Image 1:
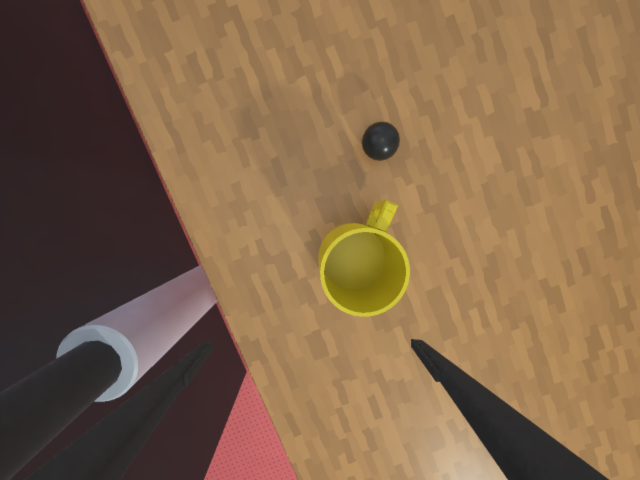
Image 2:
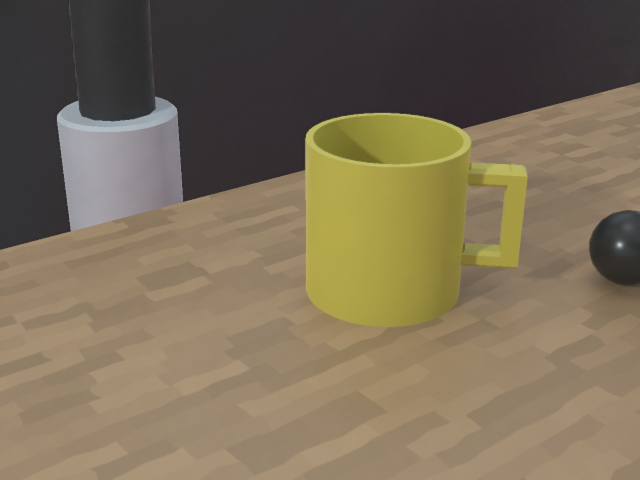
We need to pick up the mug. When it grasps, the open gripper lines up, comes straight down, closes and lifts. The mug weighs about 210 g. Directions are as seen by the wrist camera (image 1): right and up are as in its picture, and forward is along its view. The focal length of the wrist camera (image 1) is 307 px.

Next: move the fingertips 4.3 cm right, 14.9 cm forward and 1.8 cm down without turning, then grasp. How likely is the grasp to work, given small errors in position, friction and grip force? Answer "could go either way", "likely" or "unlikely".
unlikely
